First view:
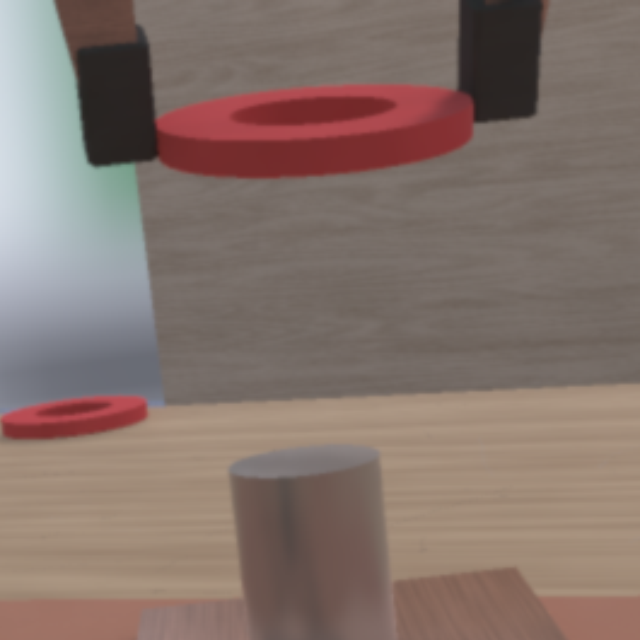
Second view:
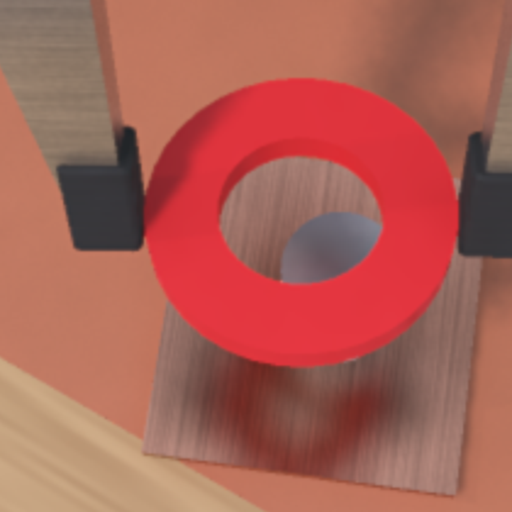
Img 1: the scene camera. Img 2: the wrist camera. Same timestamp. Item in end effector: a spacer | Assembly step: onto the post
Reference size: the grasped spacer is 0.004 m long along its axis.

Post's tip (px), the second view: (341, 268)
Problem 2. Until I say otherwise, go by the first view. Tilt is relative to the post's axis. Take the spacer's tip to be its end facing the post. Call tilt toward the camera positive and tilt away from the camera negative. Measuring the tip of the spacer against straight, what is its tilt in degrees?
-9°
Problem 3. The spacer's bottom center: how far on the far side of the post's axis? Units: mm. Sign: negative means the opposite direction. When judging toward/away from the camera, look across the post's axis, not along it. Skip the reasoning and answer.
7.5
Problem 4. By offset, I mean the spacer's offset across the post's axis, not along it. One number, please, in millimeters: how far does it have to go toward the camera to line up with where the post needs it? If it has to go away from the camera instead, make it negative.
+7.5 mm
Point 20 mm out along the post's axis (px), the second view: (346, 228)
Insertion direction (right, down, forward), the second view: [-0.01, 0.21, 0.98]
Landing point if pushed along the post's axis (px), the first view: (344, 445)
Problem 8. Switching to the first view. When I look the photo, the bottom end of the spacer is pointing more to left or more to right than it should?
left
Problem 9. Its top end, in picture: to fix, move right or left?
left
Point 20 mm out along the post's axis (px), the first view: (287, 306)
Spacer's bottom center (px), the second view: (301, 226)
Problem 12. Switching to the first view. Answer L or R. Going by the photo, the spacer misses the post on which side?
R
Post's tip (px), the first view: (303, 460)
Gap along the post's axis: 39.2 mm
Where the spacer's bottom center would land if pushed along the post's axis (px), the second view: (299, 305)
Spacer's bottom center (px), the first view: (314, 146)
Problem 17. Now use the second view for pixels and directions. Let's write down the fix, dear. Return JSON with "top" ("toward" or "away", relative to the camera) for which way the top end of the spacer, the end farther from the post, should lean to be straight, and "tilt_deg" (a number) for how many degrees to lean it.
{"top": "toward", "tilt_deg": 10}
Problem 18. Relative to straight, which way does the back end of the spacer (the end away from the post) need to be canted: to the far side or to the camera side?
Camera side
